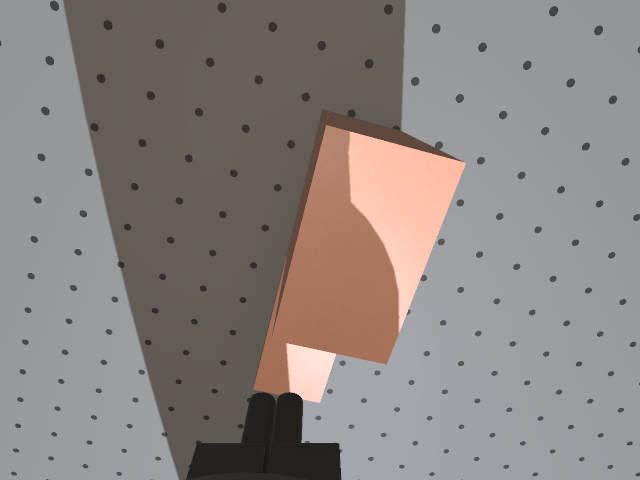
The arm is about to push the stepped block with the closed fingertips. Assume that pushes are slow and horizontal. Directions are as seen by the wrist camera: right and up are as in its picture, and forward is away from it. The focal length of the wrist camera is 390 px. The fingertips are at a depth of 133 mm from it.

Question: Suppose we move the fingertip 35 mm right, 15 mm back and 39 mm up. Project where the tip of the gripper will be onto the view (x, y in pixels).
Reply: (387, 291)

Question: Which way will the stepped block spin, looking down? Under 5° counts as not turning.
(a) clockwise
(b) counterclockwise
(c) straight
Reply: b
